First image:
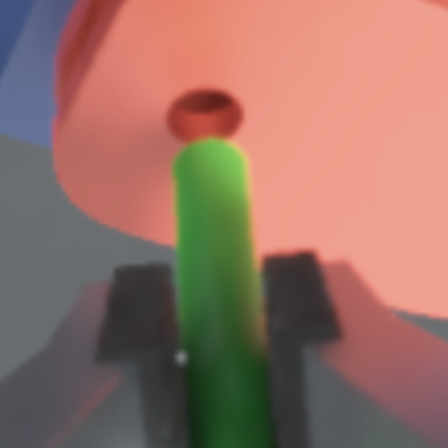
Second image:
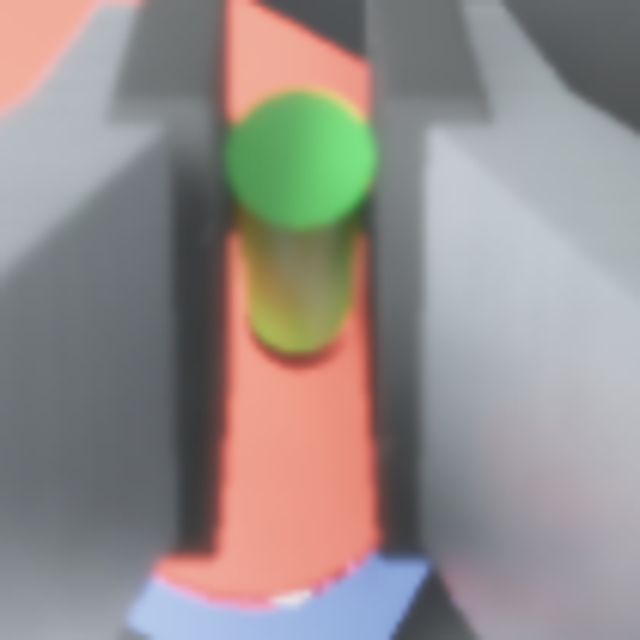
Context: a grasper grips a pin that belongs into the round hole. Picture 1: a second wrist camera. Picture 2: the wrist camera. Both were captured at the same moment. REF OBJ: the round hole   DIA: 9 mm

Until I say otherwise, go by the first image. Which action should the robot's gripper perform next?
It's lined up and straight, so guide it straight in.
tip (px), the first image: [209, 167]
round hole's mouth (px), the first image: [204, 117]
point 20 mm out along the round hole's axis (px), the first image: [215, 248]
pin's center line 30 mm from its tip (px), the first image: [227, 385]
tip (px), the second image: [298, 297]
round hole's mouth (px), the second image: [299, 316]
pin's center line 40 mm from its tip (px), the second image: [298, 164]
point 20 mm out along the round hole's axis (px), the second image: [300, 264]
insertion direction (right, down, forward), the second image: [0.00, 0.27, 0.96]
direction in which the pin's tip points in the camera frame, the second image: [0.00, 0.27, 0.96]
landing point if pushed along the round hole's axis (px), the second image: [298, 316]
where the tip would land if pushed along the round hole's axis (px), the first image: [205, 117]
